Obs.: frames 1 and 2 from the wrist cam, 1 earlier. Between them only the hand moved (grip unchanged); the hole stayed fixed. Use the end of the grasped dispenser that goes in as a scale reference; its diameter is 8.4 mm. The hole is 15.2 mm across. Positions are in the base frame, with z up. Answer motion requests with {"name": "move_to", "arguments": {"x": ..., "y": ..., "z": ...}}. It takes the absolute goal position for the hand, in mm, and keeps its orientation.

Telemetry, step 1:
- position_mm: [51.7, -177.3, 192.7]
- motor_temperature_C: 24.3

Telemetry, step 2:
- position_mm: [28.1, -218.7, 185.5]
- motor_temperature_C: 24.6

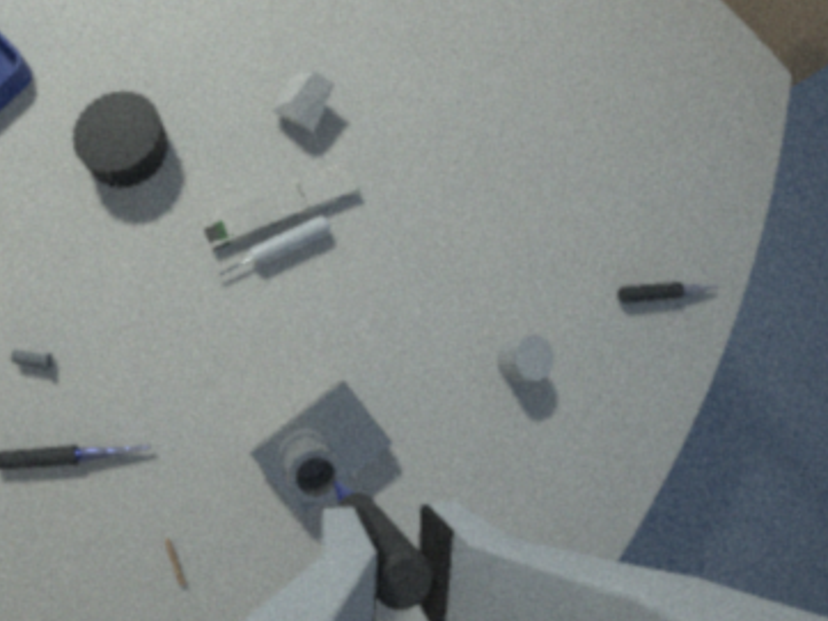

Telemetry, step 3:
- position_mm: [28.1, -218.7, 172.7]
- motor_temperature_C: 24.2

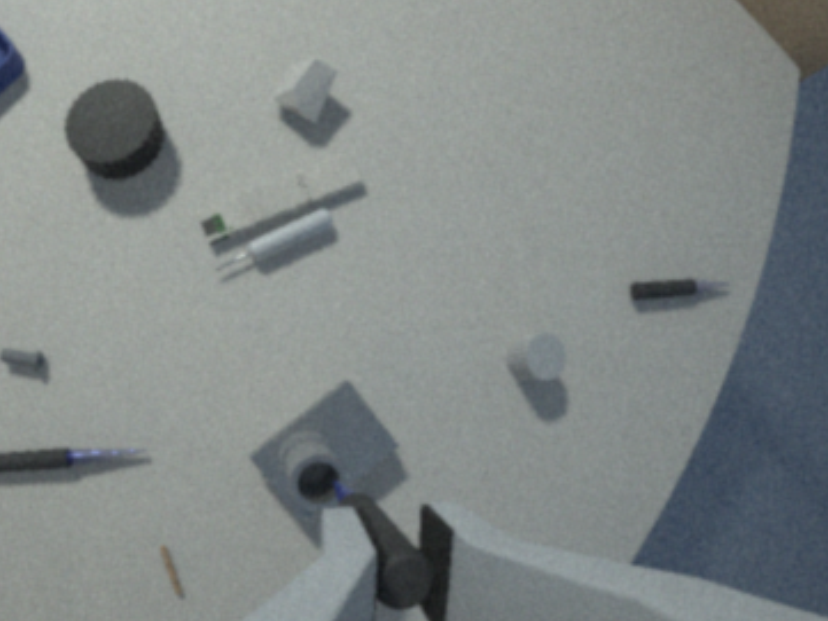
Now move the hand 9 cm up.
{"name": "move_to", "arguments": {"x": 28.1, "y": -218.7, "z": 262.7}}
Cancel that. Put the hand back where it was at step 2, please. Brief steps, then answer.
Now at [28.1, -218.7, 172.7]
Move by [0.0, 0.0, 12.8]
x: 28.1 + 0.0 = 28.1
y: -218.7 + 0.0 = -218.7
z: 172.7 + 12.8 = 185.5
Final answer: {"name": "move_to", "arguments": {"x": 28.1, "y": -218.7, "z": 185.5}}
